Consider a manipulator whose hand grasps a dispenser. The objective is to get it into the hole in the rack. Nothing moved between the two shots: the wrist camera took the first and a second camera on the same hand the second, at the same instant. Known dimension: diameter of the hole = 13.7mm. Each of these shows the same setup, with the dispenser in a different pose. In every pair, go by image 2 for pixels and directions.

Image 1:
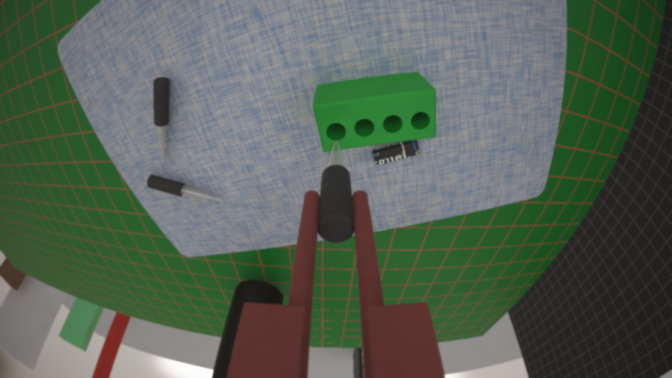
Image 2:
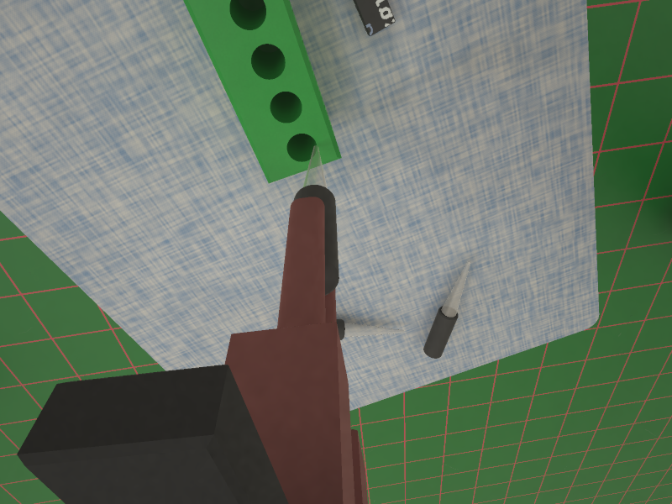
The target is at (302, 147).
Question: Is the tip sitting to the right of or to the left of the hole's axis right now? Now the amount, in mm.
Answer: 6.3 mm right
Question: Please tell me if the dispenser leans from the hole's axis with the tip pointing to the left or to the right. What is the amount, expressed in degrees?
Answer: 6 deg right
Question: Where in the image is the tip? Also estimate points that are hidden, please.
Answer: (316, 147)
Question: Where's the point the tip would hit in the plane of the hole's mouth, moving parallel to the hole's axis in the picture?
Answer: (315, 145)
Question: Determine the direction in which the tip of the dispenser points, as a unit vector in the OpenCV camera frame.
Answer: [-0.02, -0.60, 0.80]

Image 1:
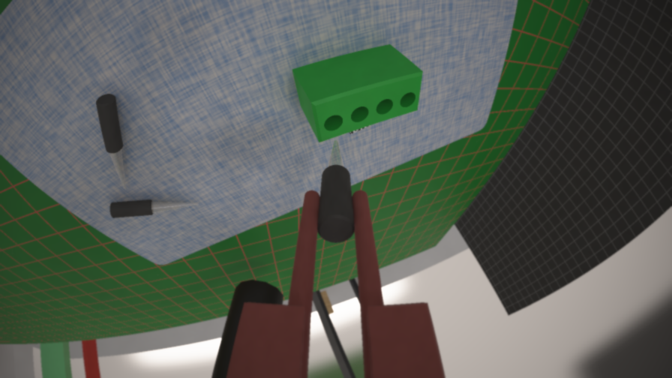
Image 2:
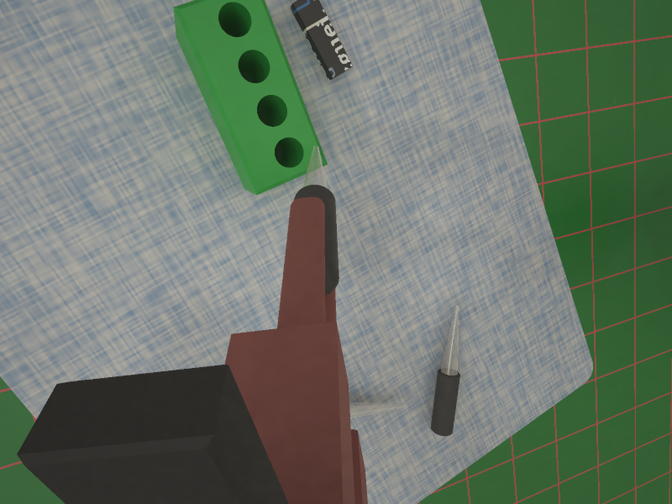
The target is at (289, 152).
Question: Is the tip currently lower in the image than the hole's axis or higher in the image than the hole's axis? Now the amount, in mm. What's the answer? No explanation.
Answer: 2.0 mm higher
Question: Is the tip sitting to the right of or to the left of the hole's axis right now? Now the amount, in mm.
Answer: 10.8 mm right
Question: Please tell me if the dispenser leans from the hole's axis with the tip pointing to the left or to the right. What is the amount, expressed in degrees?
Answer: 15 deg right
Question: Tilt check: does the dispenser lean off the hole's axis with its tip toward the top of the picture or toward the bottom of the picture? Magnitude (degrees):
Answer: 26 deg up
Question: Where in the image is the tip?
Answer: (316, 147)
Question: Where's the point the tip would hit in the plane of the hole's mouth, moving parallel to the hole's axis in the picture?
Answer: (311, 148)
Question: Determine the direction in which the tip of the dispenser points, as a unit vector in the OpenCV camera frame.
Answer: [-0.02, -0.60, 0.80]
